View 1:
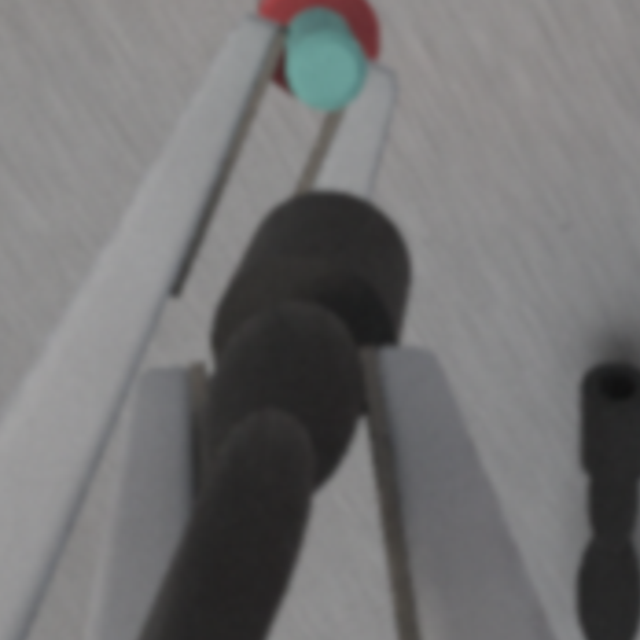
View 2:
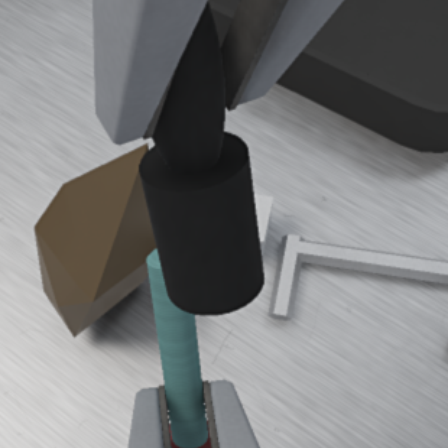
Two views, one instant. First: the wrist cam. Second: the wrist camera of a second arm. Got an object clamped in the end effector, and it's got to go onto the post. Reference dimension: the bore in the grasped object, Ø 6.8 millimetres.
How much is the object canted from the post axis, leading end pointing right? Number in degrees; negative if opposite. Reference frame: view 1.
6.5

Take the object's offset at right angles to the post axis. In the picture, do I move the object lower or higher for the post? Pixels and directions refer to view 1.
Move it higher in the picture.

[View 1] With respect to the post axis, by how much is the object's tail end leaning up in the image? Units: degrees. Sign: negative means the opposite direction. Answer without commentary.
-5.5
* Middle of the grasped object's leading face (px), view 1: [328, 268]
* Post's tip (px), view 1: [327, 71]
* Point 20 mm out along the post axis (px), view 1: [334, 95]
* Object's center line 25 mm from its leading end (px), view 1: [294, 369]
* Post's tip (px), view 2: [166, 253]
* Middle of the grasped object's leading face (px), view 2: [215, 283]
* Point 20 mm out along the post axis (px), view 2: [151, 129]
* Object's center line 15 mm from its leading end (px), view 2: [198, 191]
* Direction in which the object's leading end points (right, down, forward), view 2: [0.24, 0.75, 0.62]
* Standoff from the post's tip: 2.9 mm
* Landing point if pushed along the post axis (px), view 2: [216, 301]
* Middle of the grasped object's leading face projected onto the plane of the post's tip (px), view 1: [327, 262]

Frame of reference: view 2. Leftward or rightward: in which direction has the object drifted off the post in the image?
Rightward

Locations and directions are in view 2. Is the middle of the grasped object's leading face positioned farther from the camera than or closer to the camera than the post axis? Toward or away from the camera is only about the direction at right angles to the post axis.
Closer
